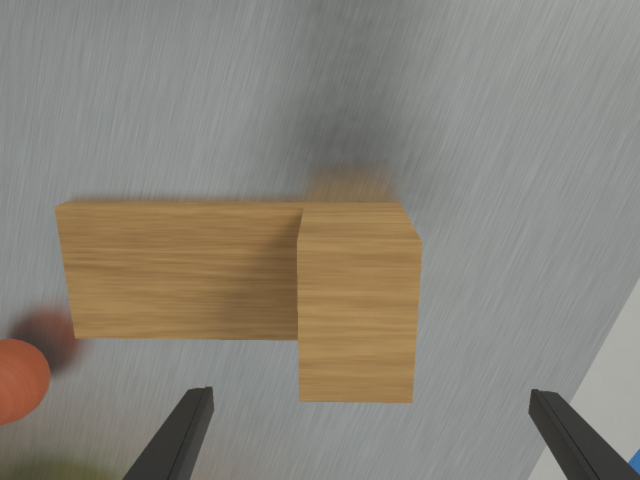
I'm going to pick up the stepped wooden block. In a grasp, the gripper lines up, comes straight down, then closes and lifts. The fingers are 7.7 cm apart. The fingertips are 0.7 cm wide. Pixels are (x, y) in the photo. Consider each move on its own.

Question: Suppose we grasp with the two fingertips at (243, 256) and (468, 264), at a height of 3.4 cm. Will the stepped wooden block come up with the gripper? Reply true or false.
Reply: true

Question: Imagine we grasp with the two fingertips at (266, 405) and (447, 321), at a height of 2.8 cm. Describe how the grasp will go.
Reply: It slips out as the fingers close.

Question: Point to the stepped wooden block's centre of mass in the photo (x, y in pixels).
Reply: (296, 286)

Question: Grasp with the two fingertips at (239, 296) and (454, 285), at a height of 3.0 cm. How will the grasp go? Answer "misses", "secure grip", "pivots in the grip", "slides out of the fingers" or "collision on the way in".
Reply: secure grip

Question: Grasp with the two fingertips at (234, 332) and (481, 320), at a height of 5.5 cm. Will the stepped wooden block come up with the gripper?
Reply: No

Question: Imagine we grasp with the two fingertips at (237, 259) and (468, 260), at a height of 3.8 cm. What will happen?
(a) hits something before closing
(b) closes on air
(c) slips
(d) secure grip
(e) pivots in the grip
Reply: d
